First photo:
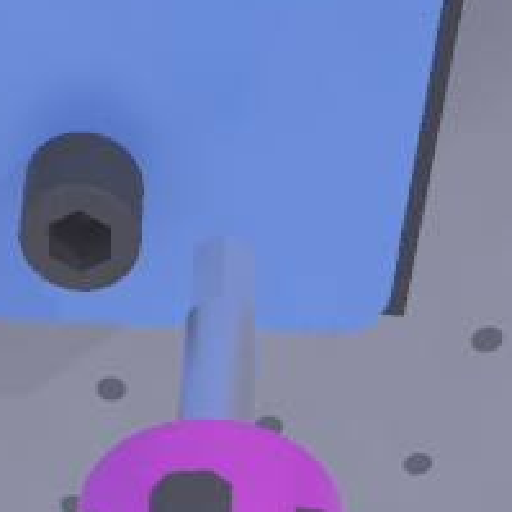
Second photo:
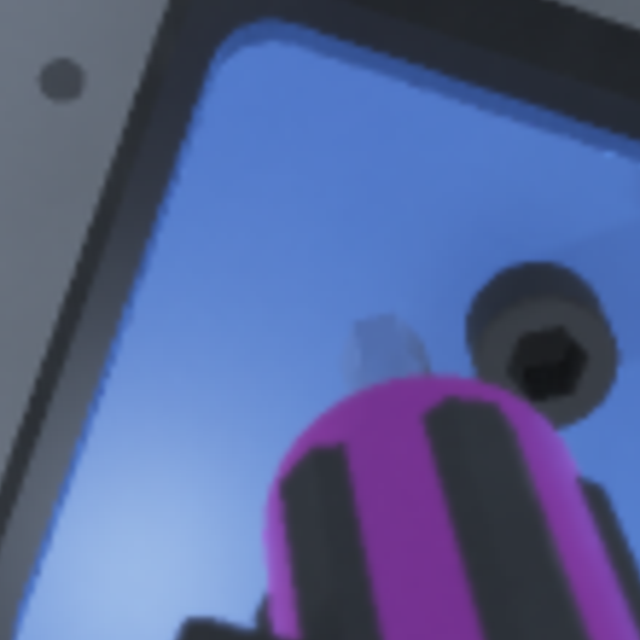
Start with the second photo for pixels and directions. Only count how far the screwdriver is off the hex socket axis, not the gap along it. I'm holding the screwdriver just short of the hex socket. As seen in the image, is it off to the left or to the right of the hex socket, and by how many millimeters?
To the left, 12.6 mm

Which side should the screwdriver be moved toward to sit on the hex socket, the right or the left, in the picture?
right

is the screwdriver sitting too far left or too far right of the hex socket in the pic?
too far left

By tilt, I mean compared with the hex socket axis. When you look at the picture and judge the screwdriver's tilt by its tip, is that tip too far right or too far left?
The tip is too far left.

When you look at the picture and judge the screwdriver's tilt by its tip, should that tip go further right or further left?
The tip should go further right.

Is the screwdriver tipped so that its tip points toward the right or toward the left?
Its tip points toward the left.

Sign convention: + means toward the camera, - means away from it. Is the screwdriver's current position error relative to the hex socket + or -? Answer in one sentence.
The error is +.

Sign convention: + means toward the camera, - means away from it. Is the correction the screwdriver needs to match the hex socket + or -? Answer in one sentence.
The correction is -.

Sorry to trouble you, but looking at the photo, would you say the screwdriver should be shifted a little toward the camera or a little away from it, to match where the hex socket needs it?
away
